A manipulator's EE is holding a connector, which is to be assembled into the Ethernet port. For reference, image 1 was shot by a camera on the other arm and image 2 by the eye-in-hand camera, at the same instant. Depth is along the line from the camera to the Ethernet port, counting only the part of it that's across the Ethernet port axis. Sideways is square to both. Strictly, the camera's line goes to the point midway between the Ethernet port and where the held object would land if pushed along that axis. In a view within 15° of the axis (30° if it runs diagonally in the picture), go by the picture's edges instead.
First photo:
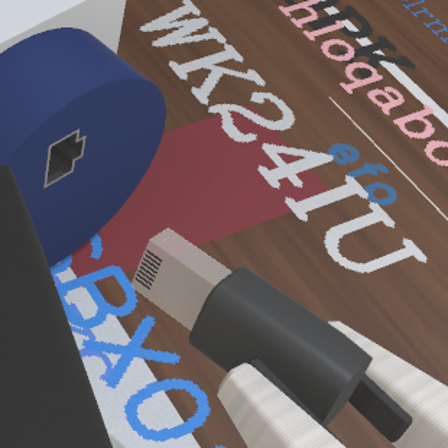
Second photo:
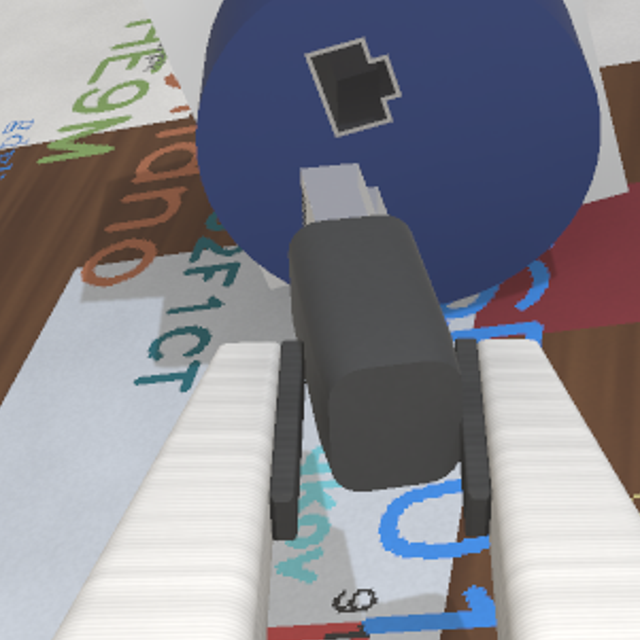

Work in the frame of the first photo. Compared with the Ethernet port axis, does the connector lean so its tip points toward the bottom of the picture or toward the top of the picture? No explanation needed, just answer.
down
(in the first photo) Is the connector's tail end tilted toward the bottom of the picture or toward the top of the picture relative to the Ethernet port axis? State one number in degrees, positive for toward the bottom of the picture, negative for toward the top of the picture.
-7
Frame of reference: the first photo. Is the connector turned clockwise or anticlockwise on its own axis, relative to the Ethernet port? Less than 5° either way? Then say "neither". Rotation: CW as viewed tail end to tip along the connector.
clockwise
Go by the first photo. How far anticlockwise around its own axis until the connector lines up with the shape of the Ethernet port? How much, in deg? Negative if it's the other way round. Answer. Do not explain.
17
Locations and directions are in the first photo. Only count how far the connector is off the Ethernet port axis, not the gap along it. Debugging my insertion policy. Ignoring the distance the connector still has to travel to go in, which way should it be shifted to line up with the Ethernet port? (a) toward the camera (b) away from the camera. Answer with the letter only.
b
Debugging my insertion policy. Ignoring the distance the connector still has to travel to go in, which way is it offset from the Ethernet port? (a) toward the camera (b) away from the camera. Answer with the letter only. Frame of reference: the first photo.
a
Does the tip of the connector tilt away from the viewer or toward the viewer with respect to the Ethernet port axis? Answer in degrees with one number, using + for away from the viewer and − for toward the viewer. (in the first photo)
-4
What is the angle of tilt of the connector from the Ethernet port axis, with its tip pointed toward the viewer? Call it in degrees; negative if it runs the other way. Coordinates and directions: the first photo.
4
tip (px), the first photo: (148, 256)
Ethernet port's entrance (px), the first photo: (61, 158)
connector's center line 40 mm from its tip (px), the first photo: (337, 391)
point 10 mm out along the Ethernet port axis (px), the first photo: (94, 189)
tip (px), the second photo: (330, 208)
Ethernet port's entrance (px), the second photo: (349, 88)
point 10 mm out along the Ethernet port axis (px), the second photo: (351, 125)
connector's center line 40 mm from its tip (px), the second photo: (394, 419)
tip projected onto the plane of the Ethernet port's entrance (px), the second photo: (327, 93)
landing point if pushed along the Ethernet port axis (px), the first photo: (50, 164)
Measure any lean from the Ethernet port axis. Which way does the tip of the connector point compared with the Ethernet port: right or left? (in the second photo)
Left
